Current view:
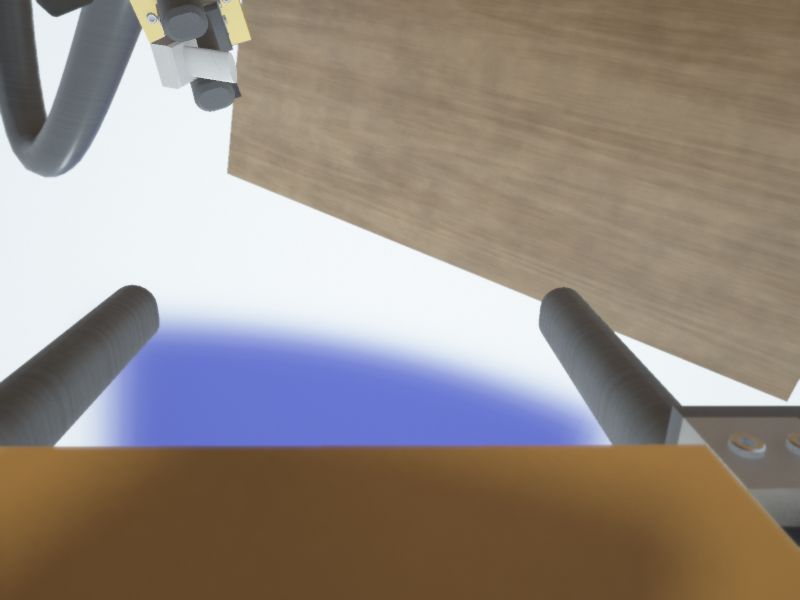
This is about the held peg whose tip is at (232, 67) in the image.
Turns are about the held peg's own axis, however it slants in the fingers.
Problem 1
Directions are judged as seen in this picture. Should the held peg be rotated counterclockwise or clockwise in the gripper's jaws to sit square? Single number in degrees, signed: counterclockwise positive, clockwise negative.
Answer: 10
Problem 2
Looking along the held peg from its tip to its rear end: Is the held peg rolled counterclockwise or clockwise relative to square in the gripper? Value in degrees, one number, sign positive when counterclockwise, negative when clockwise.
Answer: -10
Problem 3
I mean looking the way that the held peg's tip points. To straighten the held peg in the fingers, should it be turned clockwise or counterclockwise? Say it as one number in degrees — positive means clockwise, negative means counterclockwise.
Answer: 10
